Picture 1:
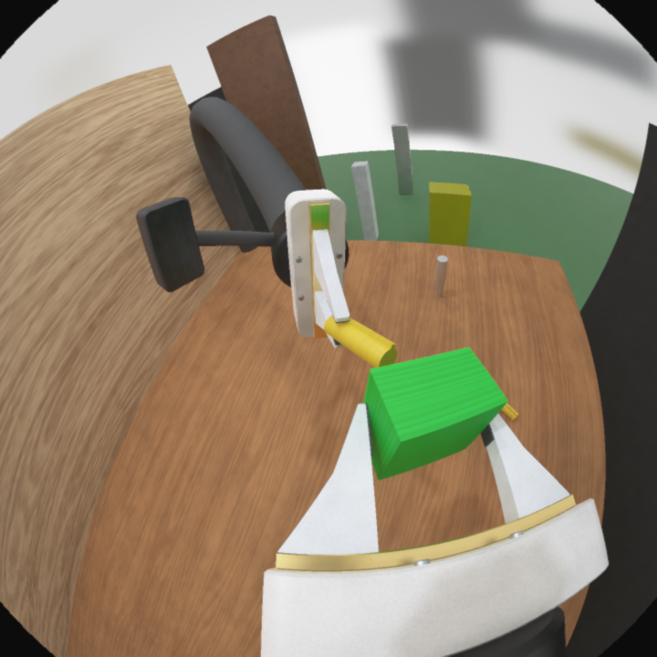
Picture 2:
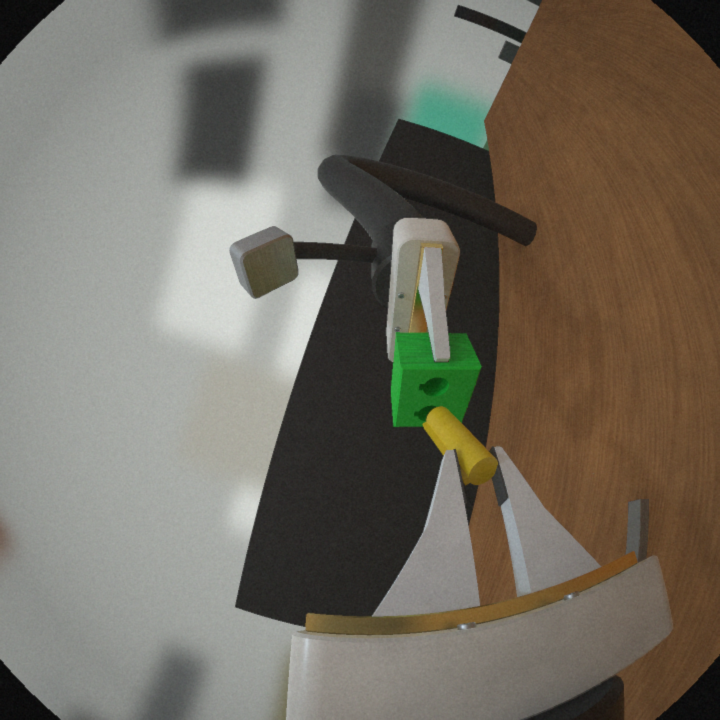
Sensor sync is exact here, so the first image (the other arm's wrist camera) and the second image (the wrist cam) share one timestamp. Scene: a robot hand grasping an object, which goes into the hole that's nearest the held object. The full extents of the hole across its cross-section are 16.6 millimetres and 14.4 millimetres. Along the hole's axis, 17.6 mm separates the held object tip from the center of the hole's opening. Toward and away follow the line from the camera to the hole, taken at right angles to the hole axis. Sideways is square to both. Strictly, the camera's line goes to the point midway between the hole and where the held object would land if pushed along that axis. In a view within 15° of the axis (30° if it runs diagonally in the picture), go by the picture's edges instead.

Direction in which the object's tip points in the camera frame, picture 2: [-0.15, -0.28, 0.95]
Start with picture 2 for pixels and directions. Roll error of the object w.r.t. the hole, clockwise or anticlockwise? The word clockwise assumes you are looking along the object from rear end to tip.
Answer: Anticlockwise
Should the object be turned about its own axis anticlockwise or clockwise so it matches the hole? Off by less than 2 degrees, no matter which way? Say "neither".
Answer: Clockwise
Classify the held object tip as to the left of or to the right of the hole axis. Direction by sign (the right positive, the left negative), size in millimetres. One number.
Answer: -2.4
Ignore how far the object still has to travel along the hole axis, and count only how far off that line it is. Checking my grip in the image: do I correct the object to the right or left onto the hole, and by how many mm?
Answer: Right, 2.4 mm
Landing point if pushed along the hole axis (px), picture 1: x=402, y=387
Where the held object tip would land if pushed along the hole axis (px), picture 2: x=433, y=393
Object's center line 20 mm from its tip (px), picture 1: x=361, y=343
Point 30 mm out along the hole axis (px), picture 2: x=446, y=431
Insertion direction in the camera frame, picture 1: [0.22, 0.64, -0.73]
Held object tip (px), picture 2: x=438, y=418
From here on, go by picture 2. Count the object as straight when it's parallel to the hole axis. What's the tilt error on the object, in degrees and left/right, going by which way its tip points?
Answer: 17° left
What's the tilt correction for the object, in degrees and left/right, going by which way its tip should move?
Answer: 17° right
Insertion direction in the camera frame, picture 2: [0.02, -0.63, 0.77]
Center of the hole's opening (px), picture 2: x=435, y=387
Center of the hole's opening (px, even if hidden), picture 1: x=391, y=391
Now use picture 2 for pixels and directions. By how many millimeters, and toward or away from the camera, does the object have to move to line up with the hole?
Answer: 4.7 mm toward the camera.
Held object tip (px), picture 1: x=388, y=360
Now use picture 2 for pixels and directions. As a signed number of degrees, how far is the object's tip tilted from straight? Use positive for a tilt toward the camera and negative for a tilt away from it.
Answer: -19°
